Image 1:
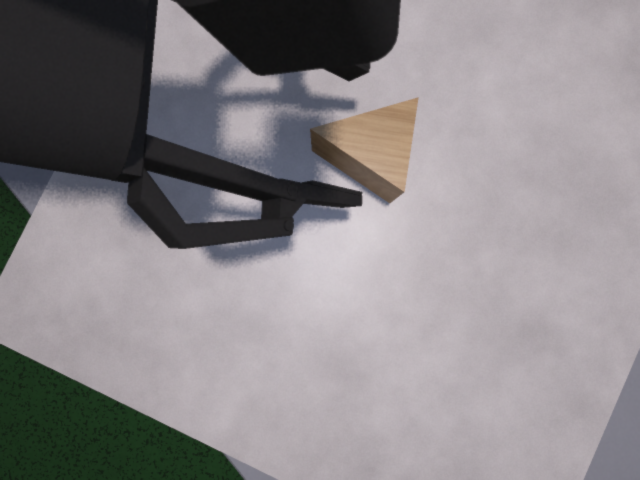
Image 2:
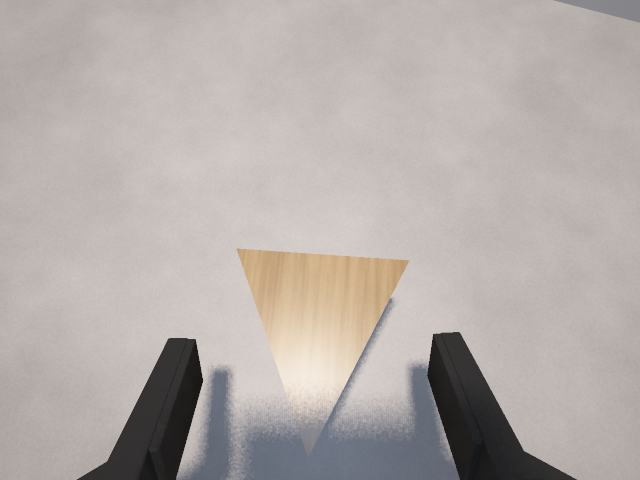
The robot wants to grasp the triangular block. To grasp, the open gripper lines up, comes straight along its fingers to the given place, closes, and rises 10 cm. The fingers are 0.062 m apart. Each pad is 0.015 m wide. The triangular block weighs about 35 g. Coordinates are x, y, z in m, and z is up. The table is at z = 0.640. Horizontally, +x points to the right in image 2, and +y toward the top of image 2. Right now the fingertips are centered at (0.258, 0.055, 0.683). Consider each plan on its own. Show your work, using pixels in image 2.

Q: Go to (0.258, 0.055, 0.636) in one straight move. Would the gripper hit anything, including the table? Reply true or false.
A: Path of the gripper's tip: (315, 357) to (315, 373)
Height above the table: 0.043 m to -0.004 m
After 0.038 m, a finger hits the table at (208, 389).
Answer: true

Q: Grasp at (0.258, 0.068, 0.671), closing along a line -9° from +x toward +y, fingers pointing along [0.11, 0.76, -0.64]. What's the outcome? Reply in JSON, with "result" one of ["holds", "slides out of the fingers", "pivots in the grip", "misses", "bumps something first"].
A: Open fingertips: (214, 303) and (415, 333)
Their height above the table: 0.031 m
Way in: clear.
The fingers overlap it by 0.026 m from their tips.
Width at the pads: 0.038 m
Once gripped, the pads press on it about 25° from head-on.
Weight: about 35 g
Center of mass: (318, 328)
The pads can hold that.
Answer: {"result": "holds"}

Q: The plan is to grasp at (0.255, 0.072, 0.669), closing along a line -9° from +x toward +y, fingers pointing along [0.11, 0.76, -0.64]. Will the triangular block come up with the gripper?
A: Open fingertips: (207, 291) and (403, 320)
Their height above the table: 0.029 m
Way in: clear.
The fingers overlap it by 0.028 m from their tips.
Width at the pads: 0.043 m
Once gripped, the pads press on it about 25° from head-on.
Weight: about 35 g
Center of mass: (318, 328)
The pads can hold that.
Answer: Yes
